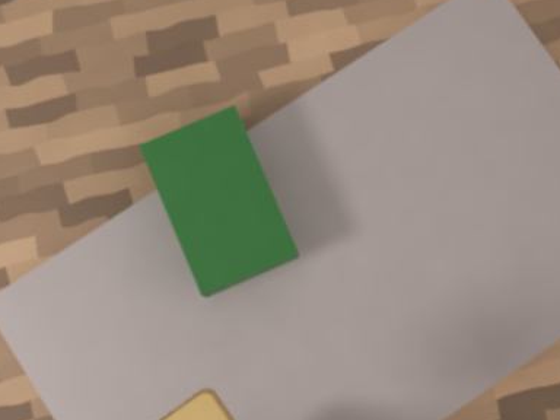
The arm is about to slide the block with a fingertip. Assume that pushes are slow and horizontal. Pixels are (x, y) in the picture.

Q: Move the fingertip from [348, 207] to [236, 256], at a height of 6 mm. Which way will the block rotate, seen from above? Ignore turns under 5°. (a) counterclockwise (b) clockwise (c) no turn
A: b
